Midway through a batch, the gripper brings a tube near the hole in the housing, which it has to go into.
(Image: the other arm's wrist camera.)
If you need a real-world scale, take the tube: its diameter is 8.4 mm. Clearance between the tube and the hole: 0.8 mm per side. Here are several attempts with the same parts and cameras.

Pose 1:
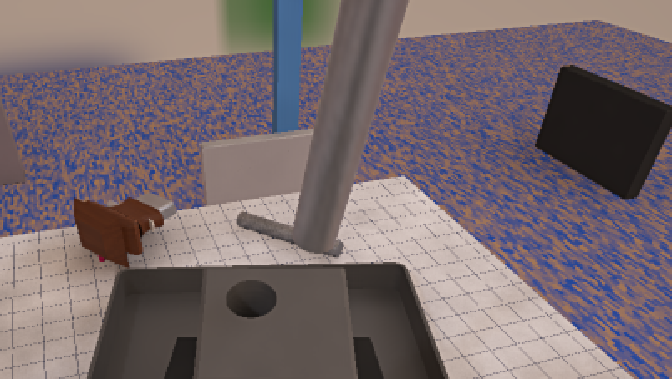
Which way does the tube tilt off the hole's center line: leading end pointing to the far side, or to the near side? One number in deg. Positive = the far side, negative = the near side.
2
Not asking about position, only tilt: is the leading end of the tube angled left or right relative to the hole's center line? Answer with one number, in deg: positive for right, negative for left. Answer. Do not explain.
-7
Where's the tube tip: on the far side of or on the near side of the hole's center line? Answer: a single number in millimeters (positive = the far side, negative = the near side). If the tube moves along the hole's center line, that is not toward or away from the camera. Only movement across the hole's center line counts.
6.5
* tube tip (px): (313, 237)
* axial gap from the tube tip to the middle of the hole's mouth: 10.0 mm

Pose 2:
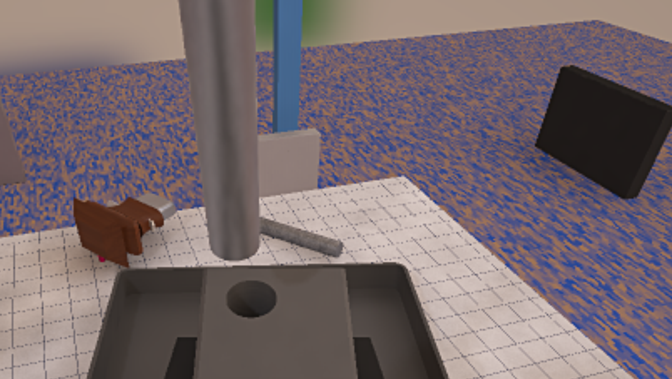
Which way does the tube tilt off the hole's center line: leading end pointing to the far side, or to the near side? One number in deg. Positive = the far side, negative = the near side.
2
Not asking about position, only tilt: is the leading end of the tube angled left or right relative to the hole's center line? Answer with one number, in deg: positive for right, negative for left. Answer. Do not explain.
1
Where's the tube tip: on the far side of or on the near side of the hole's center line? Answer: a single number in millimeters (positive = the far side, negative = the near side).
-4.4
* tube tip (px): (234, 242)
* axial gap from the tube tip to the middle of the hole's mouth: 17.8 mm

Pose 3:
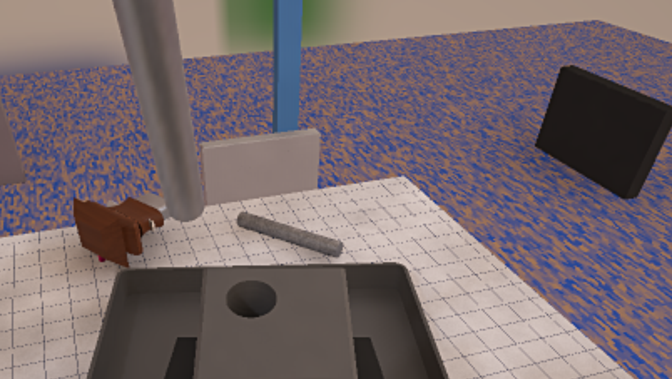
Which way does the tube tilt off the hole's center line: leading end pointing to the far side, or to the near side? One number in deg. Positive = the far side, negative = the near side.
16
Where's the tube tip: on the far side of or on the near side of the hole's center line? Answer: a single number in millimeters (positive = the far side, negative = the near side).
27.5
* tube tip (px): (185, 205)
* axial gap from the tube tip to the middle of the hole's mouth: 2.1 mm

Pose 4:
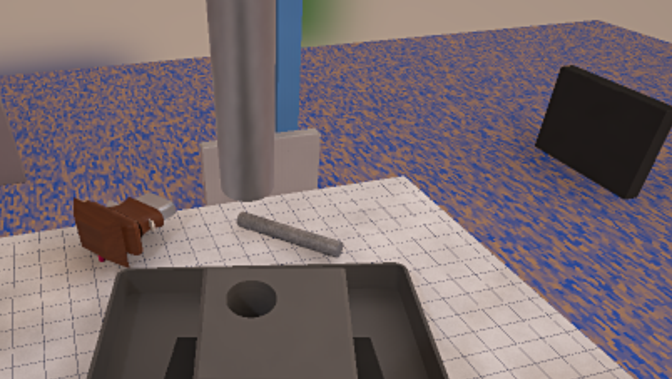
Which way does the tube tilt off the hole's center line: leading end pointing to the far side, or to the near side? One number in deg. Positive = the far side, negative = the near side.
0
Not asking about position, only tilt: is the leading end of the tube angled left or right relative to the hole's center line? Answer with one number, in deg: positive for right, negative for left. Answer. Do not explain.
0
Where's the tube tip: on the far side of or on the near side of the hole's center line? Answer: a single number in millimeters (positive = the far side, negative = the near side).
0.0
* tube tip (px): (247, 185)
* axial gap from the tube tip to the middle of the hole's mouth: 25.6 mm

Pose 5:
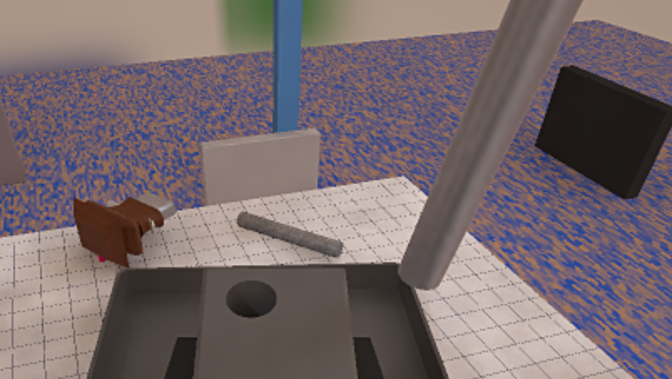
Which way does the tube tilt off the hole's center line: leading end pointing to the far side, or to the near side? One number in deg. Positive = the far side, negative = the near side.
-7
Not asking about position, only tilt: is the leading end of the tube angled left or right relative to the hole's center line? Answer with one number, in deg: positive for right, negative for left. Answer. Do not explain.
-8
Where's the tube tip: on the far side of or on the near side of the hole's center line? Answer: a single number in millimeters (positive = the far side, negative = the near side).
6.4
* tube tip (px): (419, 275)
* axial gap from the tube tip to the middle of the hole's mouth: 5.1 mm

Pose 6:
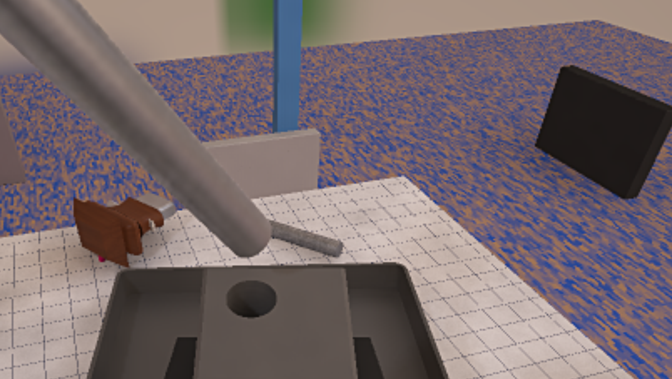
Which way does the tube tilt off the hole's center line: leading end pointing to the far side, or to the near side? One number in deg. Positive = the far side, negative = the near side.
15
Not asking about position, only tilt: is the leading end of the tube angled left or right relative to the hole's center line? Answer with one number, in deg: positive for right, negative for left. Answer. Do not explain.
28
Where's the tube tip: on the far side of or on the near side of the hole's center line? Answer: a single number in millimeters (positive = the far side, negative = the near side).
2.1
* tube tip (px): (251, 236)
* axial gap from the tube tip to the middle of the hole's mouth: 13.5 mm

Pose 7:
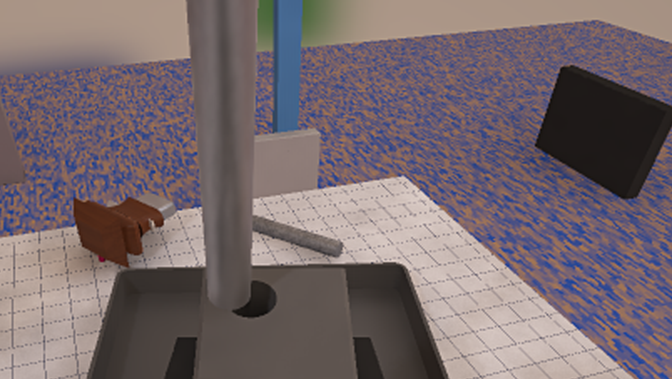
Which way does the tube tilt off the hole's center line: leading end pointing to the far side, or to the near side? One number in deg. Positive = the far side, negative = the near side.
3
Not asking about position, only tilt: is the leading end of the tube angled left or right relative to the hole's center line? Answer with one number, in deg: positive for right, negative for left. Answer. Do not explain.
-2
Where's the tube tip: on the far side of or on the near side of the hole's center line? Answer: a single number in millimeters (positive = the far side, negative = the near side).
1.2
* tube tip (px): (229, 293)
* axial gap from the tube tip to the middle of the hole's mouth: 0.4 mm
